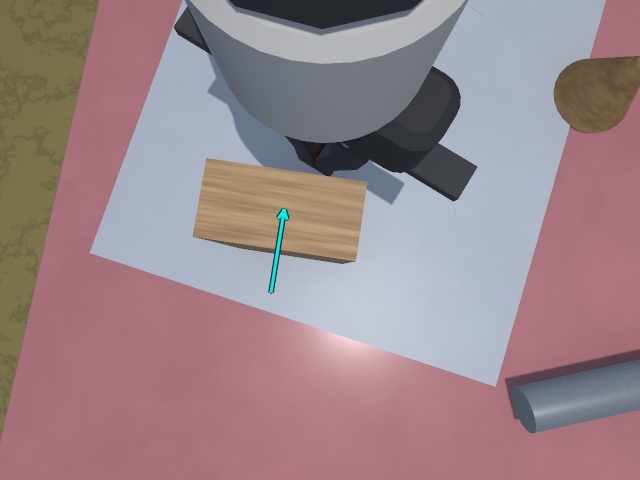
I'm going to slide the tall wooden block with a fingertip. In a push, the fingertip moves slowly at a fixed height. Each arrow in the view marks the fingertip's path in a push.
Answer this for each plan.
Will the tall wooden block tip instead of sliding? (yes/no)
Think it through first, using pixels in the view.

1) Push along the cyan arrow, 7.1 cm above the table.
Center of mass: [289, 223]
Path: [271, 291] to [284, 210]
The push is 7.1 cm up, and the edge of the base is 1.5 cm past the center of mass.
Tipping takes table friction over about 0.2, and most tables have more.
Answer: yes
